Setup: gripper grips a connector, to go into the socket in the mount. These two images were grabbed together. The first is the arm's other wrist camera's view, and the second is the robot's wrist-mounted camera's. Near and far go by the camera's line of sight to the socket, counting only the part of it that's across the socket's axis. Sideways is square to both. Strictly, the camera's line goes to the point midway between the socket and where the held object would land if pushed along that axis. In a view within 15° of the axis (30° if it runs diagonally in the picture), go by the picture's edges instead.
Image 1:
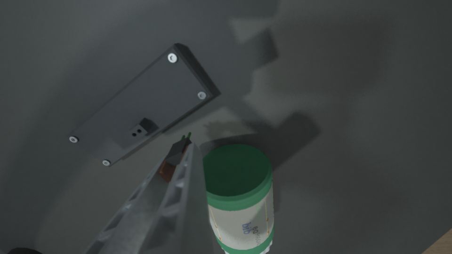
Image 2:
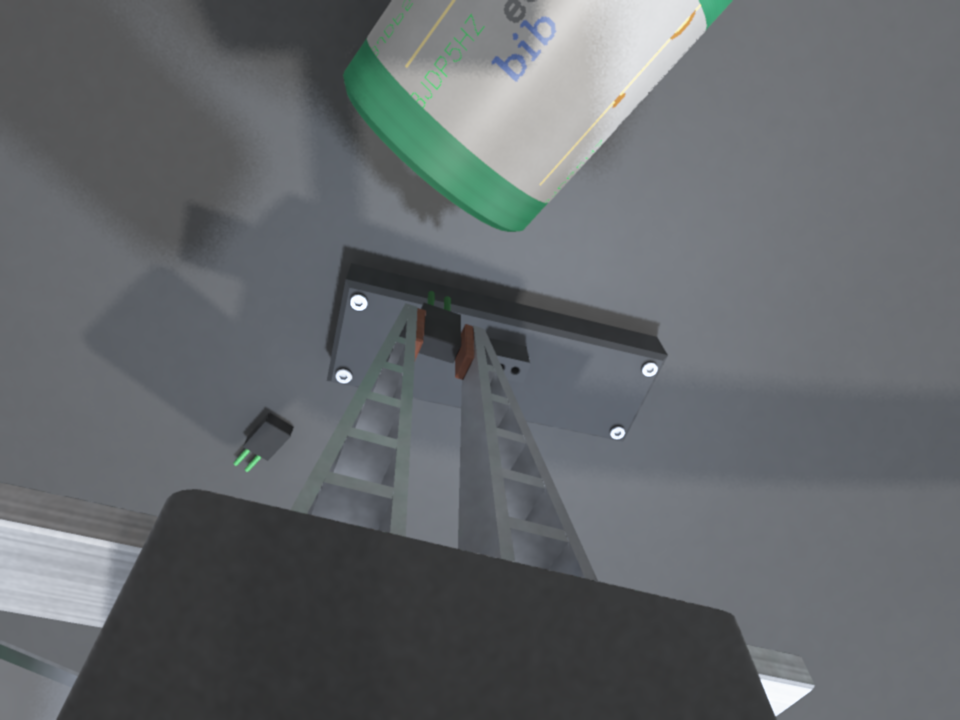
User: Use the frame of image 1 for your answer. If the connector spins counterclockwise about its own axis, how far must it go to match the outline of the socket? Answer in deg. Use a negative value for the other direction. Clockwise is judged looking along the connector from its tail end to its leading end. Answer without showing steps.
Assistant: 6
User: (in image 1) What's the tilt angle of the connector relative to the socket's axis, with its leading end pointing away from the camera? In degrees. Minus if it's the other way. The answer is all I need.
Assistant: 1
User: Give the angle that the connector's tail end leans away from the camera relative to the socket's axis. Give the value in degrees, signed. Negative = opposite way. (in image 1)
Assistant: -1
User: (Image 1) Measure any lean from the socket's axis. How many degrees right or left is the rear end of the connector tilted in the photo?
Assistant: 3° left.
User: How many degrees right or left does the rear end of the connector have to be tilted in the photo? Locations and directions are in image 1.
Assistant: 3° right.
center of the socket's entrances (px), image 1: (136, 133)
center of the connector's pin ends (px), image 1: (186, 134)
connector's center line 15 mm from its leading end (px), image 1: (181, 146)
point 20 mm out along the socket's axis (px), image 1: (122, 150)
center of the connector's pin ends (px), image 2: (439, 296)
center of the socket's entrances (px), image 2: (507, 369)
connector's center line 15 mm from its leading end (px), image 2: (438, 322)
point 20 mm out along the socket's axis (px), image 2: (513, 405)
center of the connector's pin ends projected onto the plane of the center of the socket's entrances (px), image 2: (439, 294)
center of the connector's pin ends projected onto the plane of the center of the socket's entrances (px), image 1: (187, 133)
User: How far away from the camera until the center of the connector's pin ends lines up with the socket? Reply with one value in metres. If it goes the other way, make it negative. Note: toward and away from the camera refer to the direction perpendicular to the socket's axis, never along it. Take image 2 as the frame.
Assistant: 0.029
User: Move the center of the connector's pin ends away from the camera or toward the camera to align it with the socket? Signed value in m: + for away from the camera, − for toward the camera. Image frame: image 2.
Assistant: 0.029
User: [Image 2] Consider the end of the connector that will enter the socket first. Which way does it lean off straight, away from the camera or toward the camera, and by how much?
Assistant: Toward the camera, 3°
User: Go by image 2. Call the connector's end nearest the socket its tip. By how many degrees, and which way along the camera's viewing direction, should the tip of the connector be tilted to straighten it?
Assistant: 3° away from the camera
